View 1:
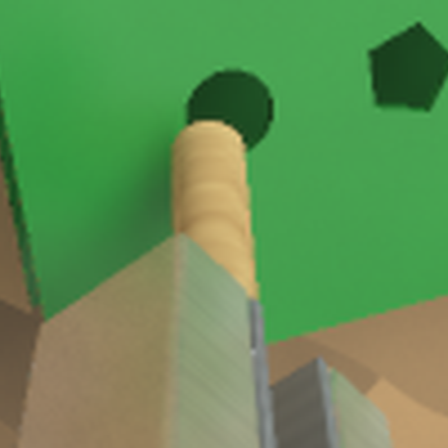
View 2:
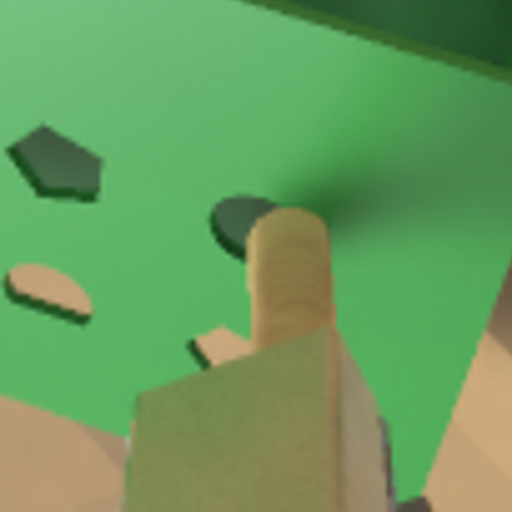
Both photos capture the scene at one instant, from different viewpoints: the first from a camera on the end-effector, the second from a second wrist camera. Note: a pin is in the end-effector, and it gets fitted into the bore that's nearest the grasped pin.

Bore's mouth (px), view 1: [229, 113]
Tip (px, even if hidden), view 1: [207, 145]
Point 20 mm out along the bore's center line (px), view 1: [289, 182]
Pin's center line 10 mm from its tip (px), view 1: [211, 205]
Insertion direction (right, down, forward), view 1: [-0.23, -0.22, 0.95]
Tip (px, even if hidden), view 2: [289, 235]
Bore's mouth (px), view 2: [257, 232]
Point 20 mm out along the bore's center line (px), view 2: [191, 399]
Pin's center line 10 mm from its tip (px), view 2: [292, 303]
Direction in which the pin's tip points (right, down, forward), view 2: [-0.01, -0.48, 0.87]
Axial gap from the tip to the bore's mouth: 1.2 mm
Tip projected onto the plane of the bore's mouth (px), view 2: [292, 226]
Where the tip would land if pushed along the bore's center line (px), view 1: [204, 141]
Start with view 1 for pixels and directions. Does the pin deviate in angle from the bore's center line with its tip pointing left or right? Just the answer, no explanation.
Right
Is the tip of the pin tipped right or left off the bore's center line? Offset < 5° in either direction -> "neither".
Right
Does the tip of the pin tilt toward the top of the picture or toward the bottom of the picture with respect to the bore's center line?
Up
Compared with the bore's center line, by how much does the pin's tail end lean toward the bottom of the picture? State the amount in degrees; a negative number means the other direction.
16
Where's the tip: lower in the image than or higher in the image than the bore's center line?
Lower
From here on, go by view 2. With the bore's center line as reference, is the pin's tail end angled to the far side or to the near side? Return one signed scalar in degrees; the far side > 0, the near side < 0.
-16
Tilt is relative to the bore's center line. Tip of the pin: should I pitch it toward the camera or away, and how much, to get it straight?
Toward, 16°
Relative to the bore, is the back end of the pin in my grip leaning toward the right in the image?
Yes
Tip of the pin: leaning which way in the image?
Left
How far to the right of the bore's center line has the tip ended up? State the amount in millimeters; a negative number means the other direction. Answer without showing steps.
2.9
